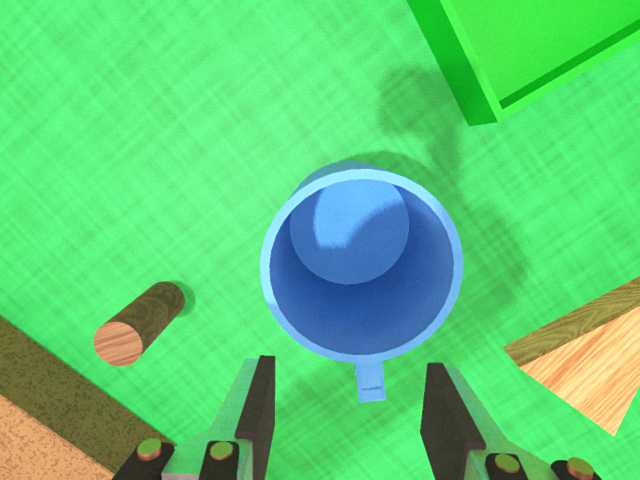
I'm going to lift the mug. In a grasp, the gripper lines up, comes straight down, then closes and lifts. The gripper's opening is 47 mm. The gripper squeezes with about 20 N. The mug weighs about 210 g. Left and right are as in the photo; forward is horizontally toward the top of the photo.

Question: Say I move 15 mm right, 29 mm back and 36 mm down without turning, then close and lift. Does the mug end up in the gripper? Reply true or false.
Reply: false

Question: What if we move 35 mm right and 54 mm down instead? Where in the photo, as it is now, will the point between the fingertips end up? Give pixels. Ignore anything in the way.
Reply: [421, 323]

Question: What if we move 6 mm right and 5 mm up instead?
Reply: [369, 405]

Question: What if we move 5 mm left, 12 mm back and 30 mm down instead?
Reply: [332, 377]

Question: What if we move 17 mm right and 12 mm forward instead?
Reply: [403, 361]

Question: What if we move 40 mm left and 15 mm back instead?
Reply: [226, 432]

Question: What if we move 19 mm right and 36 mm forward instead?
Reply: [414, 287]
